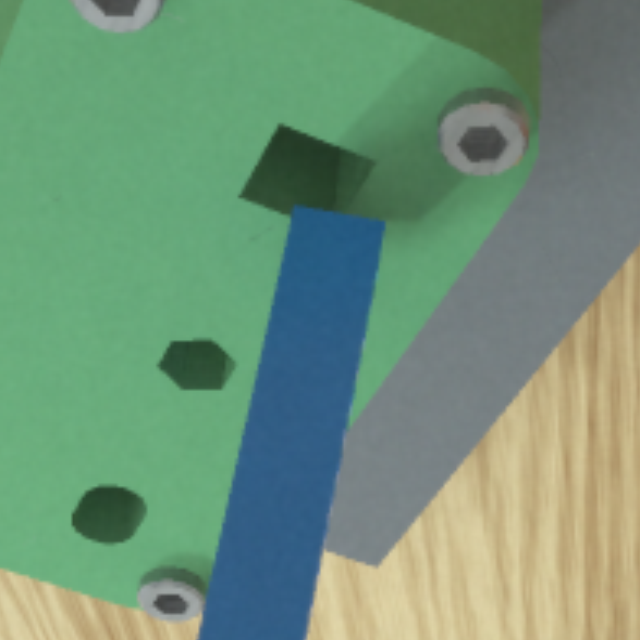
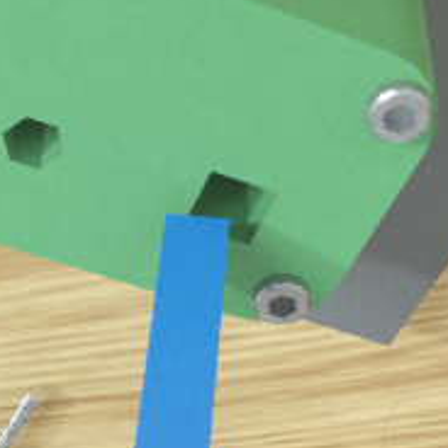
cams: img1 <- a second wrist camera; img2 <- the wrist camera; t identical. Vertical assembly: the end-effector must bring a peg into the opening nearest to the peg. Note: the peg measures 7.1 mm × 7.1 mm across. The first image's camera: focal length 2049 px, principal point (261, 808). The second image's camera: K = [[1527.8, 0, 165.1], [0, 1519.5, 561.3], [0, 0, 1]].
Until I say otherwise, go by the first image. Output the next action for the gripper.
Tilt the peg's rear end 5 deg to the right and 4 deg toward the viewer, pivoting on its tip. Turn it 19 deg clockwise, as seen from its rear end. Shift the peg 0.0027 m to the left and 0.0038 m toward the viewer. Then push it straight in.
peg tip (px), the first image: (335, 245)
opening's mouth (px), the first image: (306, 179)
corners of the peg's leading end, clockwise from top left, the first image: (294, 205), (386, 221), (375, 284), (287, 268)
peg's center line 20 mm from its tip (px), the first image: (293, 449)
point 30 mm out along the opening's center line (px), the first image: (277, 480)
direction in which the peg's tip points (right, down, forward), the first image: [0.17, -0.88, 0.45]
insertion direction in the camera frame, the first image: [0.08, -0.86, 0.51]
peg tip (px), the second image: (195, 242)
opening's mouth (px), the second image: (230, 208)
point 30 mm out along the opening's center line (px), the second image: (233, 402)
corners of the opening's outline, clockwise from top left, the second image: (211, 170), (278, 193), (248, 245), (183, 224)
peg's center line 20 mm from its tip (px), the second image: (183, 355)
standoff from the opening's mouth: 0.0028 m
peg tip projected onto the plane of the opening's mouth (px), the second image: (196, 226)
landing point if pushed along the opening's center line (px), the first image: (338, 219)

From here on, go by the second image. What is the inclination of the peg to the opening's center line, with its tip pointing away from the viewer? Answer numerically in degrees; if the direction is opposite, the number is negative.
+5
